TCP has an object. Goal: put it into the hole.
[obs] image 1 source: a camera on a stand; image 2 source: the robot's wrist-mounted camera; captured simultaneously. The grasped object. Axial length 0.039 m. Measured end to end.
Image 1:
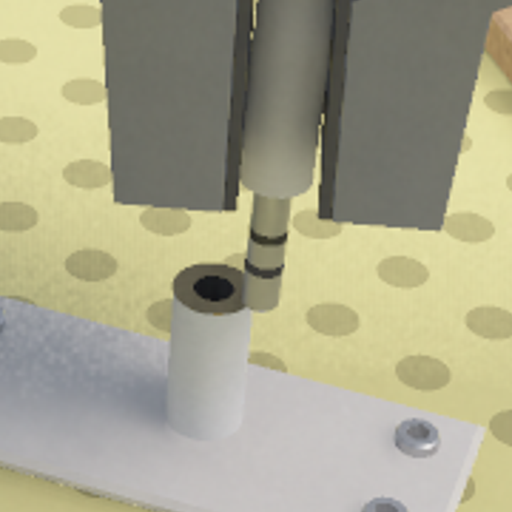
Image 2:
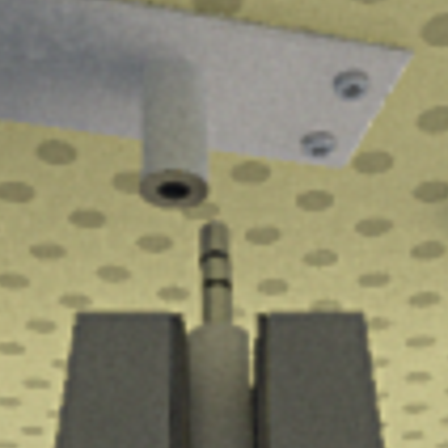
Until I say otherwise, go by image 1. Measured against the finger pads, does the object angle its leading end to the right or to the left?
left
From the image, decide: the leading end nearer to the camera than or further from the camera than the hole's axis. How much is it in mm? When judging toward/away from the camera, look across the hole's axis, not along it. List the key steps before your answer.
Image 1: leading end at (259, 304), hole at (214, 288)
Image 2: leading end at (214, 226), hole at (174, 190)
Let g be the gap along the axis, d the offset away from image 1's camera, and s the offset to the right in image 1
s ≈ 4.3 mm
In image 1 it looks -1.0 mm out along the axis: 0.8 g + 0.61 d - 0.01 s = -1.0
In image 2 it looks 3.9 mm out along the axis: 0.84 g - 0.55 d - 0.03 s = 3.9
Solving: g = 2.0 mm, d = -4.2 mm
=> nearer, 4.2 mm
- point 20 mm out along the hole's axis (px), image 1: (229, 109)
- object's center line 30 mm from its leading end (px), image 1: (294, 21)
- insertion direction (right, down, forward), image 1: [-0.05, 0.88, 0.48]
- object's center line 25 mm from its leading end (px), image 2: (221, 431)
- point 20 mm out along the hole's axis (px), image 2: (173, 355)
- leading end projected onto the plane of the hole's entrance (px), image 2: (213, 210)
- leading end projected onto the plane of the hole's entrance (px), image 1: (257, 322)
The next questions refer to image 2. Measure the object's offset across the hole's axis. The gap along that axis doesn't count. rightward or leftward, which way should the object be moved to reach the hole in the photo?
leftward
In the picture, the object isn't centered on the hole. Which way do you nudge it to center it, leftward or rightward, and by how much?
Leftward, 4.4 mm
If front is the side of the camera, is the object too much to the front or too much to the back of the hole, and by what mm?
Too much to the back, 4.2 mm.
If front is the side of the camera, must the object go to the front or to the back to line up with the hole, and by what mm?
To the front, 4.2 mm.
